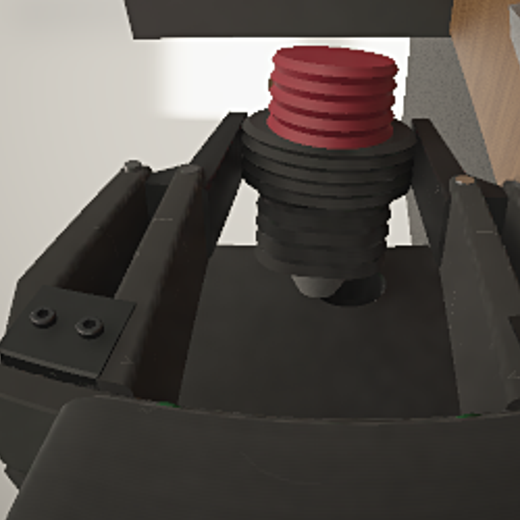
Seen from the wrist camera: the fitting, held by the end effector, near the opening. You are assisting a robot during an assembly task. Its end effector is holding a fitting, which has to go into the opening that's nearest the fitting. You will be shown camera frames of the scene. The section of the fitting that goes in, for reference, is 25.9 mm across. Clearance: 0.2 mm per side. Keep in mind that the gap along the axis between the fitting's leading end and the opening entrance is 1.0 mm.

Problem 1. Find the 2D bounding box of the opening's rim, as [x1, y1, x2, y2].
[313, 263, 383, 305]
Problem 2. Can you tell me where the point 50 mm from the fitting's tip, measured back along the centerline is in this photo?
(327, 162)
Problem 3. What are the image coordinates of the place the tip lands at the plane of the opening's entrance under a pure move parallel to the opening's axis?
(317, 289)
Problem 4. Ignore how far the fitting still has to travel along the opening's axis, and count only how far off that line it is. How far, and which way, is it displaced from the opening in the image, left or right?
11.7 mm left
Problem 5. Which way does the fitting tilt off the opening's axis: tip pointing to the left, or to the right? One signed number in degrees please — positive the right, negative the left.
-5
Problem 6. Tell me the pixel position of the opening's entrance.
(348, 283)
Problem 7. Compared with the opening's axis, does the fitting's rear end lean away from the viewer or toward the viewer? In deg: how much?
Away, 5°
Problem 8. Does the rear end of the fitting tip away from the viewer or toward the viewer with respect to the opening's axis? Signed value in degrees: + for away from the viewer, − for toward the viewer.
5
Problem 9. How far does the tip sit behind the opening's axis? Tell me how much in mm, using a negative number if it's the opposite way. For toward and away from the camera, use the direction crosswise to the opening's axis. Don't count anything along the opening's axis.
-3.8
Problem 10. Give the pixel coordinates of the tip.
(317, 287)
